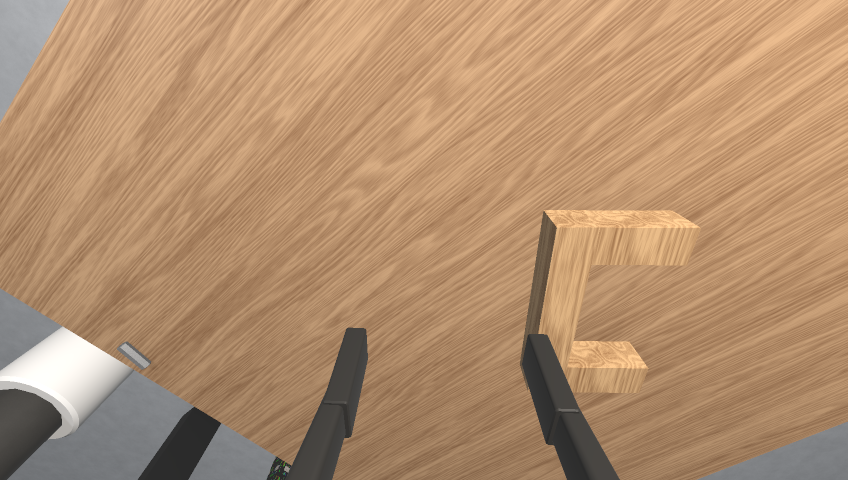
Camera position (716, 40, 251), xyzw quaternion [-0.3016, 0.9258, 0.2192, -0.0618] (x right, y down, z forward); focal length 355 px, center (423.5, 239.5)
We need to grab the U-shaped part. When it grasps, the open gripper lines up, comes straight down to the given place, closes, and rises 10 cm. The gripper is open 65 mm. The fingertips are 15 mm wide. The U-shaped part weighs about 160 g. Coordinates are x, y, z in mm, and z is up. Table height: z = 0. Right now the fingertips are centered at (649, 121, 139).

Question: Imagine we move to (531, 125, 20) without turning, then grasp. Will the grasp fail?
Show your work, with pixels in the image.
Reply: Open fingertips: (513, 310) and (595, 312)
Their height above the table: 20 mm
Way in: clear.
The fingers overlap it by 12 mm from their tips.
Width at the pads: 29 mm
Once gripped, the pads press on it head-on.
Weight: about 160 g
Center of mass: (580, 307), 23 mm horizontally from the middle of where it's gripped
The pads can hold that.
Answer: No
